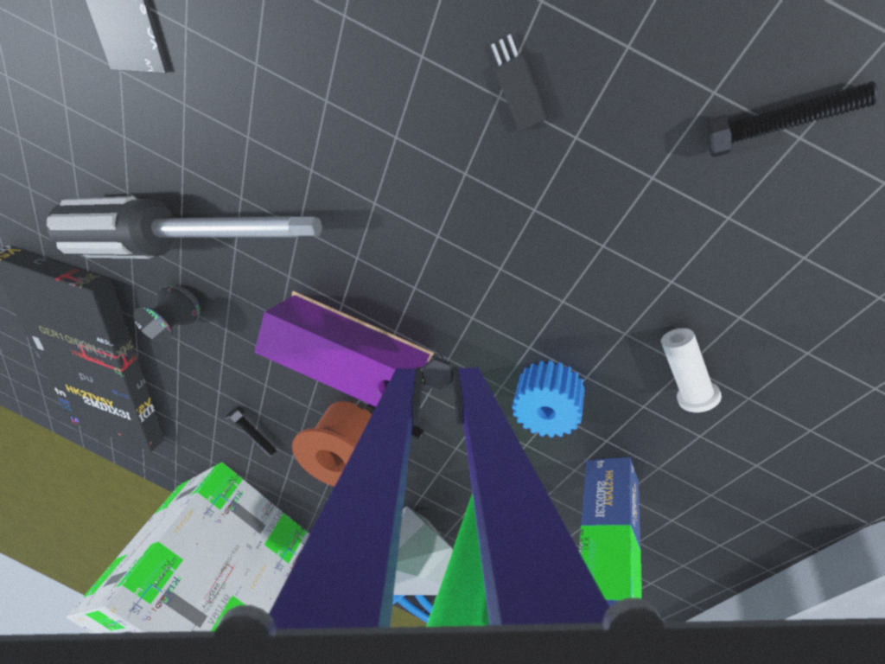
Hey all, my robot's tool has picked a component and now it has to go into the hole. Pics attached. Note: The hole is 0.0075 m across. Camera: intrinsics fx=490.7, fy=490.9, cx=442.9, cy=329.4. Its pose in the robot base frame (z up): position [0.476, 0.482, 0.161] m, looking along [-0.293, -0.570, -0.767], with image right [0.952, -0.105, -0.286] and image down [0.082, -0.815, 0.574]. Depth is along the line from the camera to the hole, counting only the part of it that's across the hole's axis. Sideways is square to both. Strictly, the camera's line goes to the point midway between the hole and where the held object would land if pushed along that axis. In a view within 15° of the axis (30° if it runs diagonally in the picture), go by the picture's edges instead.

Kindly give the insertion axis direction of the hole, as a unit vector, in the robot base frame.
[-0.12, -0.27, -0.95]

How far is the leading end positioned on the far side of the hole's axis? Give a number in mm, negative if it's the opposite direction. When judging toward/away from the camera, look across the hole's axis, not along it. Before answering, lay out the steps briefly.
Leading end at (437,361), hole at (386,389)
Gap along the axis ≈ 3.4 mm
Pushed straight in, it lands at (438,357)
Its miss has a component of 53.7 px closer to the camera
Scale that way ≈ 2.22 px/mm
Offset = 53.7 / 2.22 = 24.2 mm
Final answer: -24.2

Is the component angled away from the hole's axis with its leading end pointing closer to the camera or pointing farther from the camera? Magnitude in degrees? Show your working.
Leading end at (437,361)
30 mm back along its center line: (437,372)
If it were straight, that would be at (418,397)
The difference has a component of 28.3 px closer to the camera
At about 2.73 px/mm, that's 28.3 / 2.73 = 10.4 mm
Its tail end leans asin(10.4 / 30) = 20° that way, so its leading end points farther from the camera
Final answer: farther, 20°

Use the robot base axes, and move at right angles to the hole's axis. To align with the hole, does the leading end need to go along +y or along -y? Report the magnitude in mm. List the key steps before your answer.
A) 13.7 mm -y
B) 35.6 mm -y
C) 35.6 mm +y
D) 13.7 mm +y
Move right ≈ -11.5 mm, along [0.86, -0.51, 0.04]
Move farther from the camera ≈ 24.2 mm, along [-0.50, -0.81, 0.30]
y: -11.5 × -0.51 + 24.2 × -0.81 = -13.7 mm
Final answer: A

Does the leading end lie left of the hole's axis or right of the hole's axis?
right

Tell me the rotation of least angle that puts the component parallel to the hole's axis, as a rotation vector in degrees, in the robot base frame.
[16, -12, 1]
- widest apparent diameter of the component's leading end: 15 px
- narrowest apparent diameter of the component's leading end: 15 px
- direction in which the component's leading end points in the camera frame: [-0.01, -0.06, 1.00]
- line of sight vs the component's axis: 7°
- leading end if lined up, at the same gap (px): (384,392)
